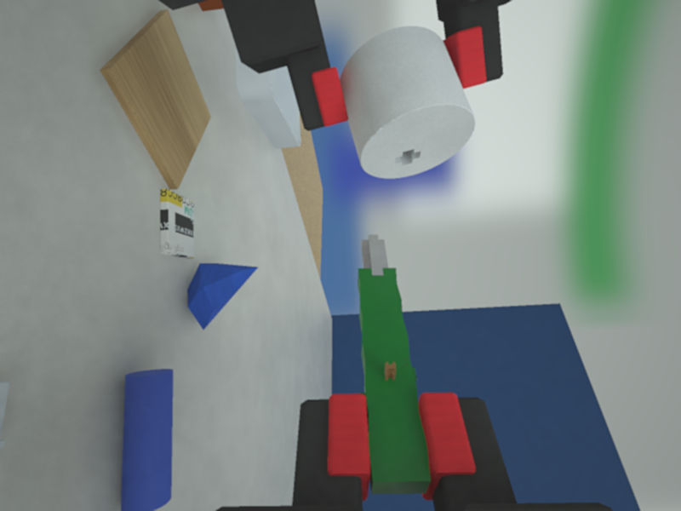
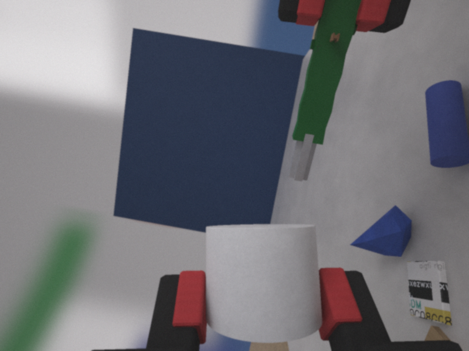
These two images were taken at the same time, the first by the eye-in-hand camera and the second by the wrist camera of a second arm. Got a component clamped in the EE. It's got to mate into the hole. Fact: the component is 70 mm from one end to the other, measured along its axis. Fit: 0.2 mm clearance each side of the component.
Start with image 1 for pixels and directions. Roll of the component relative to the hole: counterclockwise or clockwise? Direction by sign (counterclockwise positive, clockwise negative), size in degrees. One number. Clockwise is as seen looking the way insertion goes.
-9

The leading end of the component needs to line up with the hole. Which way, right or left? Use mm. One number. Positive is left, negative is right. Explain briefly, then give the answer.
Tip at (372, 243), hole at (407, 157)
Gap along the axis ≈ 18.4 mm
Pushed straight in, it lands at (358, 193)
Its miss has a component of 57.0 px left
Scale that way ≈ 3.15 px/mm
Offset = 57.0 / 3.15 = 18.1 mm
Answer: -18.1

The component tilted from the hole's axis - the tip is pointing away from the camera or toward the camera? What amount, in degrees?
away, 33 degrees

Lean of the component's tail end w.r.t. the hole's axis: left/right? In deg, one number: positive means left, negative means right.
3

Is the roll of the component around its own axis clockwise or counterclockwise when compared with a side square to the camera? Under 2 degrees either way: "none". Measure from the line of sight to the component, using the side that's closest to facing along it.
clockwise

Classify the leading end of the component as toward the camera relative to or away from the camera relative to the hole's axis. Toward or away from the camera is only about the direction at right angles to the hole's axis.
away

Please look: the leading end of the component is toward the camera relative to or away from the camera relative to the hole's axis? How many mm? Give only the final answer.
away, 12.9 mm

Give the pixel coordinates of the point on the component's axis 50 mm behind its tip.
(388, 383)

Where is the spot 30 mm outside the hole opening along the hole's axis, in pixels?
(438, 249)

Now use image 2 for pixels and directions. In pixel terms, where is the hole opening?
(265, 225)

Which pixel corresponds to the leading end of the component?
(297, 177)

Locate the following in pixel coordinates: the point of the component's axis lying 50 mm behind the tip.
(331, 40)

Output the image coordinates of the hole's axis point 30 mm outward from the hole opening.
(261, 139)

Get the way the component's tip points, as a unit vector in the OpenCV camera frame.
[-0.13, 0.91, 0.38]

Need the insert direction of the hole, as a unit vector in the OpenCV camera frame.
[0.02, 0.99, -0.17]

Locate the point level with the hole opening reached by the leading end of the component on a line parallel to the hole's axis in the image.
(300, 223)

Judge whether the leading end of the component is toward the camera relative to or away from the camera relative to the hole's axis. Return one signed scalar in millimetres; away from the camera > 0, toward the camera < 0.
18.3
